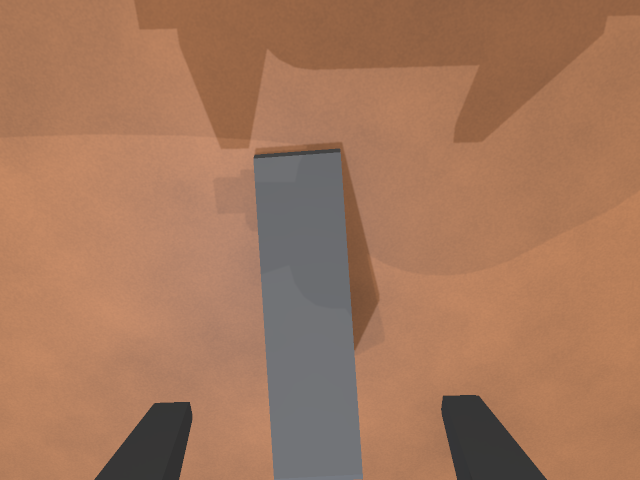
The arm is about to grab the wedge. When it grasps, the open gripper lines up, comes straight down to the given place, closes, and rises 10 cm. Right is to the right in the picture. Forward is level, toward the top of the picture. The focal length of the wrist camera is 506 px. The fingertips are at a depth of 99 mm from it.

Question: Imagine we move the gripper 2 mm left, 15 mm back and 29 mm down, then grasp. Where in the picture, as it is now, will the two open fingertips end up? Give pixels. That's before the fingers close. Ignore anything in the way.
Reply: (213, 362) and (401, 357)

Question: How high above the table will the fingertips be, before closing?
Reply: 29 mm

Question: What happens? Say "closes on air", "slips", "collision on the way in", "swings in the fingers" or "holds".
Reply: holds

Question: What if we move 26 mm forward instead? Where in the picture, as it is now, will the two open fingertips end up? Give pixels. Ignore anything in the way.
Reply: (172, 300) and (459, 293)

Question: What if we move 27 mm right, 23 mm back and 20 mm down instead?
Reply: (325, 411) and (520, 407)

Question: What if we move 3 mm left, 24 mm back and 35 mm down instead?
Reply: (217, 369) and (393, 365)

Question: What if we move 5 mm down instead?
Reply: (196, 387) and (436, 381)
